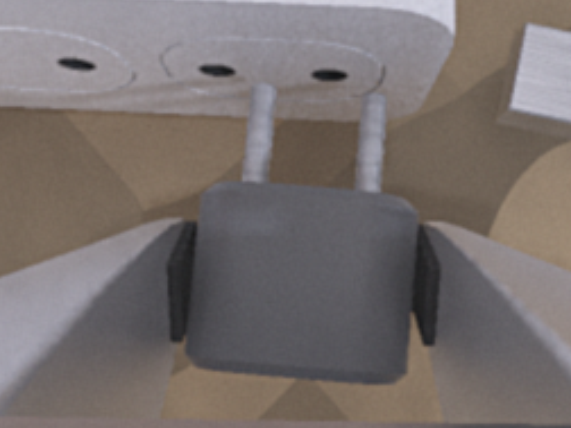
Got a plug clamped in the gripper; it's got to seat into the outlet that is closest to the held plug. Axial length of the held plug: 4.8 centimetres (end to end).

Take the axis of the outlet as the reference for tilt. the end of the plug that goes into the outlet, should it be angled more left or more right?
left
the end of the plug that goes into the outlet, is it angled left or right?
right
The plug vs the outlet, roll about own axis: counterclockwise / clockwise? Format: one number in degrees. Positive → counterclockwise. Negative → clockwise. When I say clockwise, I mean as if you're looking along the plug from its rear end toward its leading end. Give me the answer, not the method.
0
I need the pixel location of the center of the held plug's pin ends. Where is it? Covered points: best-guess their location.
(319, 90)
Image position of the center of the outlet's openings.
(273, 73)
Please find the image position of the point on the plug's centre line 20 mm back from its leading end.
(309, 205)
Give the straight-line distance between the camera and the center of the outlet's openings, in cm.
13.1 cm
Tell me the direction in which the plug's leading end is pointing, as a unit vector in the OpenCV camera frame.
[0.09, -0.99, 0.13]
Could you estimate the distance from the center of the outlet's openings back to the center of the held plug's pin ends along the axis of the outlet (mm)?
2.2
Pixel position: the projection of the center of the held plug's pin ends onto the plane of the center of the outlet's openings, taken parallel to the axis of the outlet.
(320, 78)
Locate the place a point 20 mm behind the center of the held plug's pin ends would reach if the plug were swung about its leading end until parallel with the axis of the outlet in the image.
(314, 206)
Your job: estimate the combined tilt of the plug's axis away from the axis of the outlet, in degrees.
2
